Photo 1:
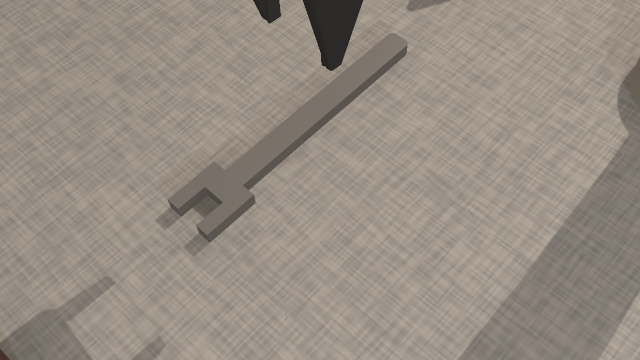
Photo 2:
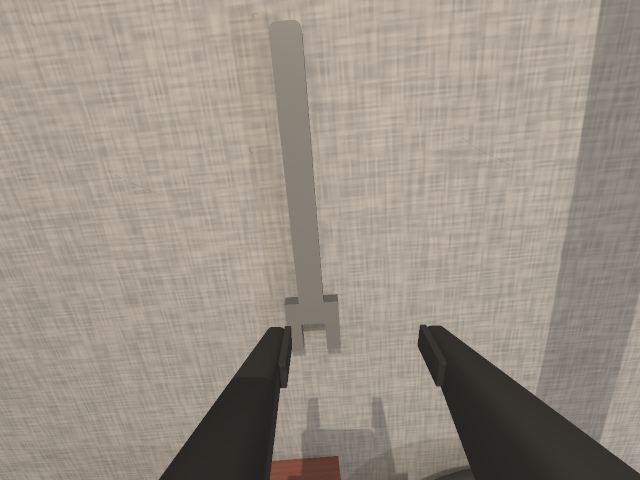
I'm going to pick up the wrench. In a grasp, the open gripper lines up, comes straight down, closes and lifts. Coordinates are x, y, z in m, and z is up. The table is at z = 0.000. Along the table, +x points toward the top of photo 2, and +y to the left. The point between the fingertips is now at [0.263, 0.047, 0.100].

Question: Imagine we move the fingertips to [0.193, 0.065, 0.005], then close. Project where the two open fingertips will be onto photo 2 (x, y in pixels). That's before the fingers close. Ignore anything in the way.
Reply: [279, 334] and [335, 333]

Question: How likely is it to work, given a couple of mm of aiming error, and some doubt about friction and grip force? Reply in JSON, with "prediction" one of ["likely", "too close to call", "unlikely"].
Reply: {"prediction": "unlikely"}

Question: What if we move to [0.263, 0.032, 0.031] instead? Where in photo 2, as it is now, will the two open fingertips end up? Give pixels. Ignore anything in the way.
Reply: [331, 250] and [404, 249]

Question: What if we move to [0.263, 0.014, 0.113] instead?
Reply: [416, 366] and [562, 365]

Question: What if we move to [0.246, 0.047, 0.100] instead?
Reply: [293, 380] and [412, 379]

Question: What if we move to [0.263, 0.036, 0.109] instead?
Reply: [329, 356] and [468, 354]

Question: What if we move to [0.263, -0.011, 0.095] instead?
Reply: [480, 325] and [600, 324]

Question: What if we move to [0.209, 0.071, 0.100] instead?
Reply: [225, 464] and [330, 463]

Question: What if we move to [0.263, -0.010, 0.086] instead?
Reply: [463, 308] and [573, 307]
